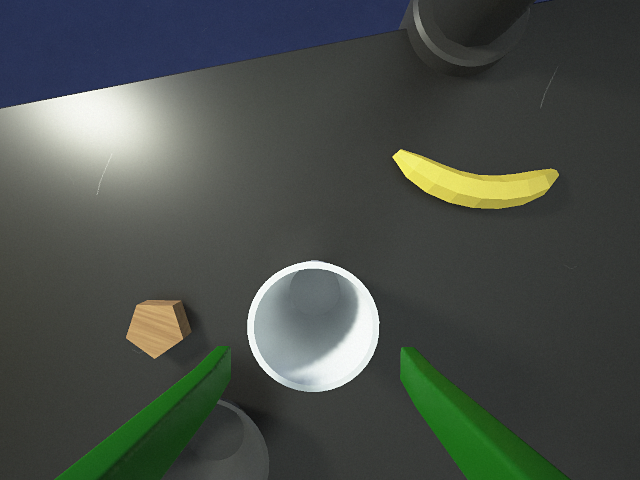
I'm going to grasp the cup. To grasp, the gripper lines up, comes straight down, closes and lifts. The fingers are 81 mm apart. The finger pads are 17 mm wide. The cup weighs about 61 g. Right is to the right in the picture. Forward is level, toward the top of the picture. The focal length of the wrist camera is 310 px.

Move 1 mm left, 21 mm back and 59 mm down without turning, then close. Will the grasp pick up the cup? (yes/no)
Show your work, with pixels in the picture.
Open fingertips: (254, 354) and (374, 354)
Their height above the table: 56 mm
Way in: clear.
The fingers overlap it by 42 mm from their tips.
They meet a corner or a slope.
That's too steep for friction to hold.
Answer: no

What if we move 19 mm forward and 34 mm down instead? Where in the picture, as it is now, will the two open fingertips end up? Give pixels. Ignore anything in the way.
(246, 304) and (385, 305)

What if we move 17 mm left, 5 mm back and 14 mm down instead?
(206, 360) and (360, 361)

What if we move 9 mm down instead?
(236, 354) and (395, 355)

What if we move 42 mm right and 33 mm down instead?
(319, 337) and (457, 338)
